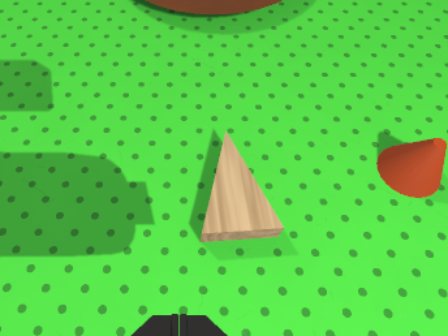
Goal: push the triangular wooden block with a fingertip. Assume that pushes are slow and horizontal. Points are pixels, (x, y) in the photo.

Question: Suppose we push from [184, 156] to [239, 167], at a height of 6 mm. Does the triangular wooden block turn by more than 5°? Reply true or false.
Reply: true
